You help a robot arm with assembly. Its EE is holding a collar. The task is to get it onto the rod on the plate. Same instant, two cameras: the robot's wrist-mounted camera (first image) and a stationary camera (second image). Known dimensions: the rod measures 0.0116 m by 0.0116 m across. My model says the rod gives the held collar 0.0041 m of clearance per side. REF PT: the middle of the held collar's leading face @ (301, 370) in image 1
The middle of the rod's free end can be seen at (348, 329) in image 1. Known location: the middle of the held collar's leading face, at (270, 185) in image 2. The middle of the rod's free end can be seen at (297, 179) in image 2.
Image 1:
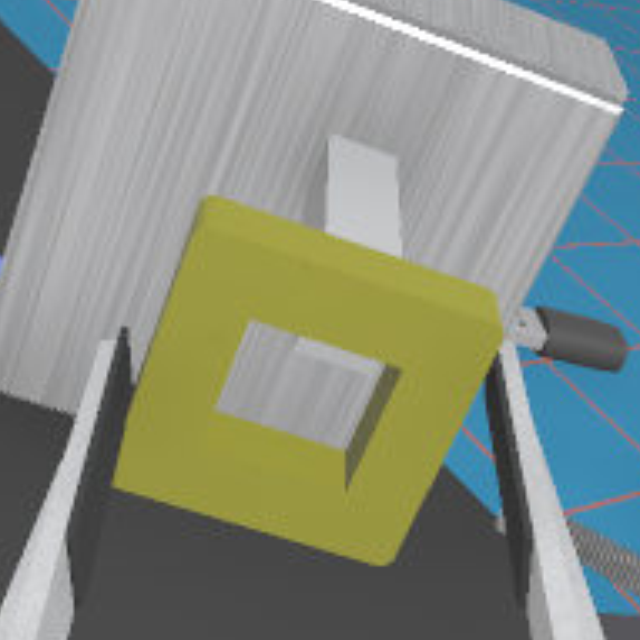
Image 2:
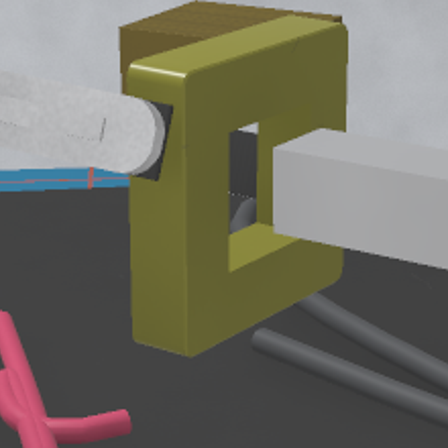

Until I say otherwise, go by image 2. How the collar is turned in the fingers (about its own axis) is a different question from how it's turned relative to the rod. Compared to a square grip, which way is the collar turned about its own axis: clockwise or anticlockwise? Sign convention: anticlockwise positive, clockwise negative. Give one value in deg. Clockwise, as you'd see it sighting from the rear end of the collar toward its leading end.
-21
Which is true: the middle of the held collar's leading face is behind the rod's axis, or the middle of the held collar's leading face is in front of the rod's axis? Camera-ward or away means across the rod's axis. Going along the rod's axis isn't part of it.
behind
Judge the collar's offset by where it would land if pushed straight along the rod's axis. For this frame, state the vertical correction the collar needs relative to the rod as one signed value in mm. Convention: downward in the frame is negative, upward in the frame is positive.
+1.5 mm
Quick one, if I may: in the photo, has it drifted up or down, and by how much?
Down, 1.5 mm
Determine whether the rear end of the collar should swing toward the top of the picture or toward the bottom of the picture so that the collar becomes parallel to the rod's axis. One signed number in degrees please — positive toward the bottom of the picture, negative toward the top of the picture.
1
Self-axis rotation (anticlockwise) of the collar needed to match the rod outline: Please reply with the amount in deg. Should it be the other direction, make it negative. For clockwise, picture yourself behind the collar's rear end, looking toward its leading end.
-1
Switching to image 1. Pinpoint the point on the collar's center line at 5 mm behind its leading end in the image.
(300, 390)
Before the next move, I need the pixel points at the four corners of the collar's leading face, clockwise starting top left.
(203, 189), (502, 291), (386, 526), (113, 443)
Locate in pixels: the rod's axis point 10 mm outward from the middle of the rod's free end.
(348, 369)
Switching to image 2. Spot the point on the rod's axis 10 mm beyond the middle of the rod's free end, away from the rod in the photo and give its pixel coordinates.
(236, 168)
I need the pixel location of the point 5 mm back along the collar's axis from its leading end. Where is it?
(241, 179)
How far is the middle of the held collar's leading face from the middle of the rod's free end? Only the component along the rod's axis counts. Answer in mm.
8.0 mm
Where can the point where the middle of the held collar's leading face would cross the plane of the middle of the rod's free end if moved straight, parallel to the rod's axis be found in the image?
(318, 195)
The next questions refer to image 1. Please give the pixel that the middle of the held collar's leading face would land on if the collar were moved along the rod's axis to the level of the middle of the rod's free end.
(303, 338)
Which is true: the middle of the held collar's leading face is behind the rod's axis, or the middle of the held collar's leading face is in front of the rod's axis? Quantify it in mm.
behind, 1.6 mm
